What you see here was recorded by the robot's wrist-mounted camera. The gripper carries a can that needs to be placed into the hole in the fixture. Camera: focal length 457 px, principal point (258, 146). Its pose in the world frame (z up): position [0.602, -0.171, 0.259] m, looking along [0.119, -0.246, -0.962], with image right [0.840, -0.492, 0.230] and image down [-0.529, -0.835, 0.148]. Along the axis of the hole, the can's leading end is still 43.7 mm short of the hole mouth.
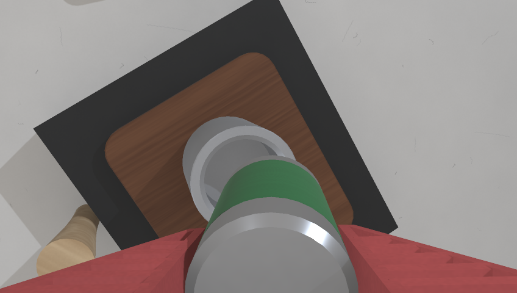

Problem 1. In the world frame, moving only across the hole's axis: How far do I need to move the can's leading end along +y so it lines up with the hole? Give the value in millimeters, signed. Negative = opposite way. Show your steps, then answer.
Move right ≈ 0.7 mm, along [0.86, -0.51, 0.00]
Move down in the image ≈ 2.4 mm, along [-0.51, -0.86, 0.00]
y: 0.7 × -0.51 + 2.4 × -0.86 = -2.4 mm
Answer: -2.4
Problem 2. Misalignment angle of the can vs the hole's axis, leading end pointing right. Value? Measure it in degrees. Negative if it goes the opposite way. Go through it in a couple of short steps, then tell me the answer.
Leading end at (272, 204)
50 mm back along its center line: (271, 273)
If it were straight, that would be at (334, 269)
The difference has a component of 60.9 px left
At about 4.64 px/mm, that's 60.9 / 4.64 = 13.1 mm
Its tail end leans asin(13.1 / 50) = 15° that way, so its leading end points right
Answer: +15
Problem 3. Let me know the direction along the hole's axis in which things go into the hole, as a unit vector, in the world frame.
[0.00, 0.00, -1.00]
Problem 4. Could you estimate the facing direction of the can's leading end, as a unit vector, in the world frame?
[0.23, -0.13, -0.96]
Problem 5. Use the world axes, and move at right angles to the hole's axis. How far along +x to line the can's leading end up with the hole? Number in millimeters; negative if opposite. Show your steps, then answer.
Move right ≈ 0.7 mm, along [0.86, -0.51, 0.00]
Move down in the image ≈ 2.4 mm, along [-0.51, -0.86, 0.00]
x: 0.7 × 0.86 + 2.4 × -0.51 = -0.6 mm
Answer: -0.6
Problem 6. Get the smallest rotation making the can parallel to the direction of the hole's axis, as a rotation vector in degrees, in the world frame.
[7, 13, 0]
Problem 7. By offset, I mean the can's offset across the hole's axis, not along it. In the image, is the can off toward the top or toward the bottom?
Top
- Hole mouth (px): (246, 181)
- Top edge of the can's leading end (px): (272, 160)
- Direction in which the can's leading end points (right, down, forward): [0.03, -0.16, 0.99]
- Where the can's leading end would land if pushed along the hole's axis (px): (244, 175)
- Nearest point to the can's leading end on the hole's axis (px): (274, 211)
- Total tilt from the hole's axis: 15°
